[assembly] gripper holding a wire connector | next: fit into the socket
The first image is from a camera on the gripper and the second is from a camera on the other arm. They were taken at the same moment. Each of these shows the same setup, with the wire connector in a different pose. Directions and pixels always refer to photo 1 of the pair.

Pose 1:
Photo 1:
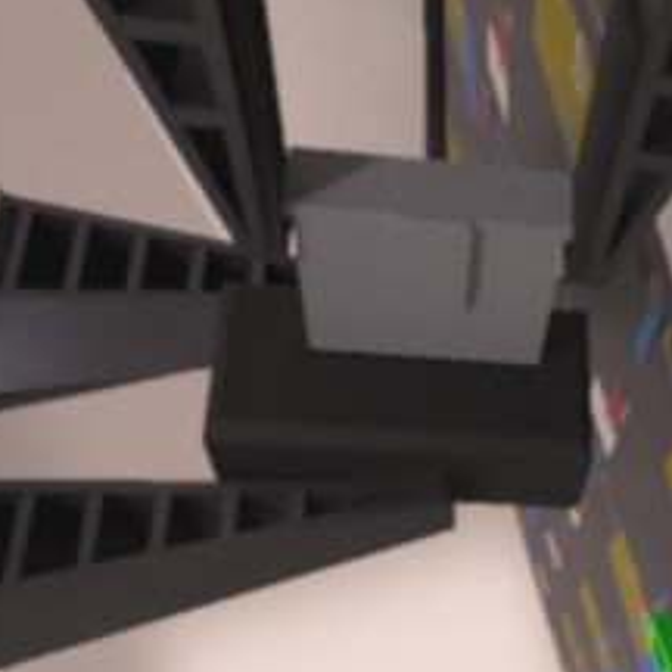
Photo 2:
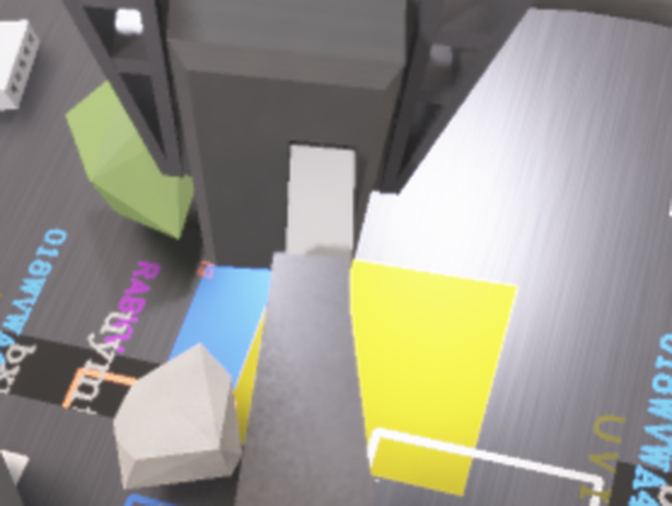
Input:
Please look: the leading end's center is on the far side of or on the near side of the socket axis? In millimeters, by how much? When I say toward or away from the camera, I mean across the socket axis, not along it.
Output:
0.0 mm
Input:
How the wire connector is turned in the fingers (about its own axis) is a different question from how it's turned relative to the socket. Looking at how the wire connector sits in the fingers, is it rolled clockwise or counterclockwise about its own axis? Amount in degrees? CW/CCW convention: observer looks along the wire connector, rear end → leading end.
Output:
0 degrees
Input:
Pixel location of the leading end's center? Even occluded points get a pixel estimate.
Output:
(426, 334)
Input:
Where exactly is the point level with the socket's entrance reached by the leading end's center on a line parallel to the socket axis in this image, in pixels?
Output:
(426, 335)

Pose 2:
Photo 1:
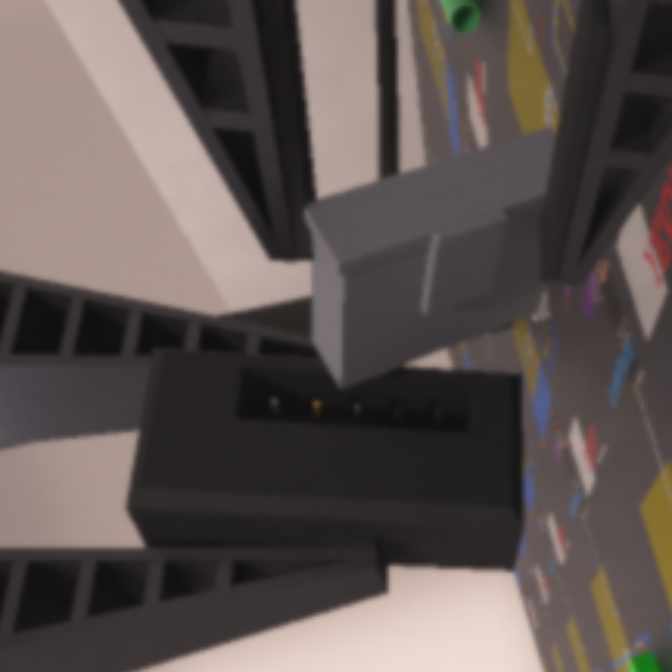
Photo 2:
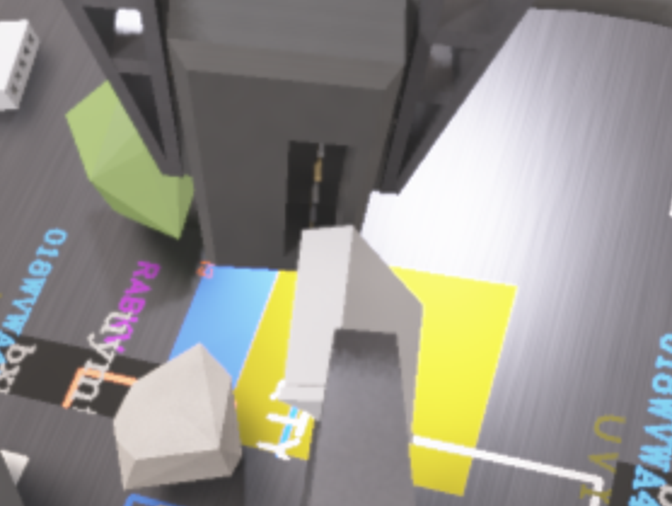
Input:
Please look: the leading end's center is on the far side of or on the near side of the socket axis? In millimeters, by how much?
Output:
Far side, 9.7 mm
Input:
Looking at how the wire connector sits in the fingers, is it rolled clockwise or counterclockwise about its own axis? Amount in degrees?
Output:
Counterclockwise, 31 degrees
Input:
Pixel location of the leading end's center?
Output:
(428, 328)
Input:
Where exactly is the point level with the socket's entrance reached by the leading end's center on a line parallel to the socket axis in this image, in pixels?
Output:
(427, 349)

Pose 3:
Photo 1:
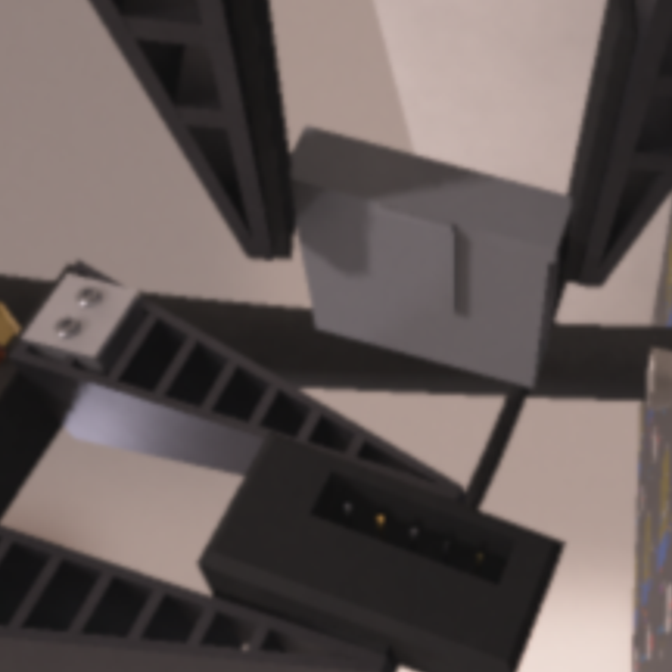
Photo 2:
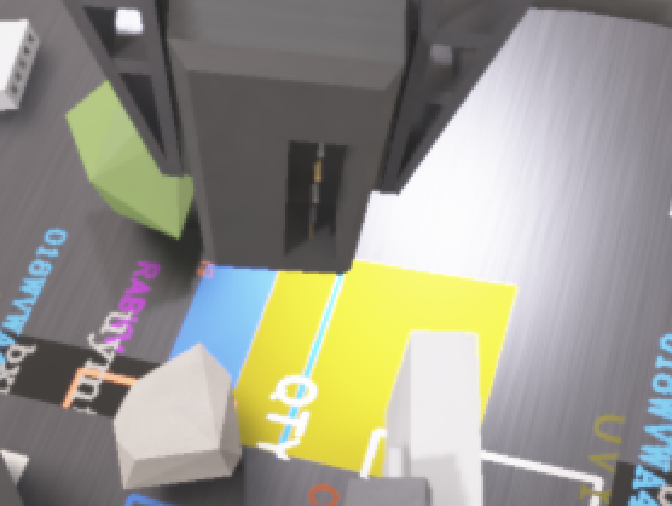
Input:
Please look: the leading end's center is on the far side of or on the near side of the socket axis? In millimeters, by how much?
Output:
Far side, 17.1 mm
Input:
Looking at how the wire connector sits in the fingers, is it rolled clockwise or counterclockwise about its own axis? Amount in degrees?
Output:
Clockwise, 16 degrees
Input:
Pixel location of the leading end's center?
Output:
(433, 337)
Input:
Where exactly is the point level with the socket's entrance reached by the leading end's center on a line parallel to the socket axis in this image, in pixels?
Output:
(428, 440)
